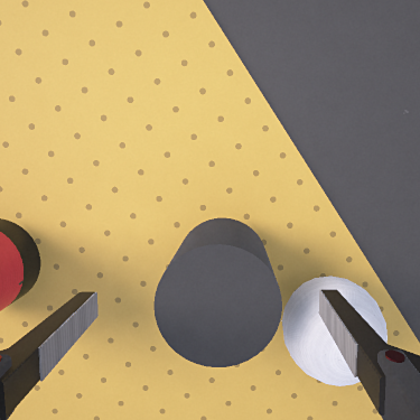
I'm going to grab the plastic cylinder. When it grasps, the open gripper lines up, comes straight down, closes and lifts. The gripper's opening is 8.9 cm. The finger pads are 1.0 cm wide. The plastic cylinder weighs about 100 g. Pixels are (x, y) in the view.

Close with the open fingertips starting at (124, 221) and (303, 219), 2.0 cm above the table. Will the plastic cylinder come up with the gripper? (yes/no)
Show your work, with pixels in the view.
Way in: clear.
The fingers overlap it by 3.7 cm from their tips.
They only catch its edge, so the first finger pushes it aside.
Answer: no
